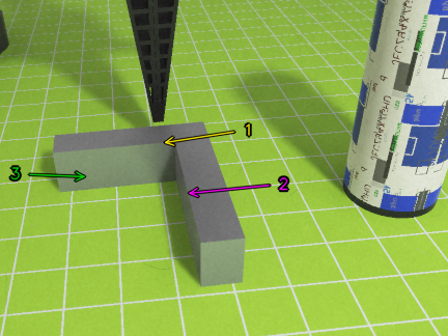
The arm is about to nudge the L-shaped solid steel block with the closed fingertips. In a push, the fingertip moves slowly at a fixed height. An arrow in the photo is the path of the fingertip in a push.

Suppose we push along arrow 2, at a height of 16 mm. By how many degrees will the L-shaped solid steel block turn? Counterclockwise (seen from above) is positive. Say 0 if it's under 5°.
-7
